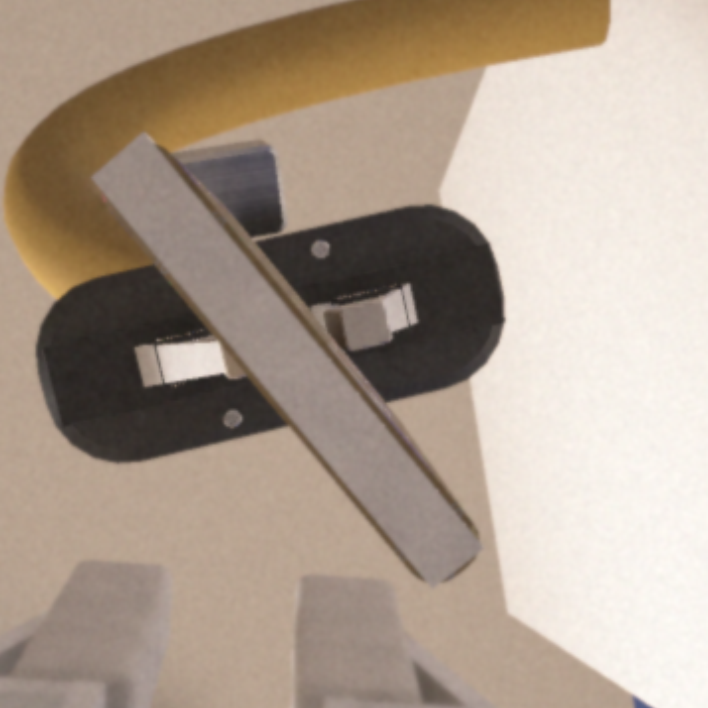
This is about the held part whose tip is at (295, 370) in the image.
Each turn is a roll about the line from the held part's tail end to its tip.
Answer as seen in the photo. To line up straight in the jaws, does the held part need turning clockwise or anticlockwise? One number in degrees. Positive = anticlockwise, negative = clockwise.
-27
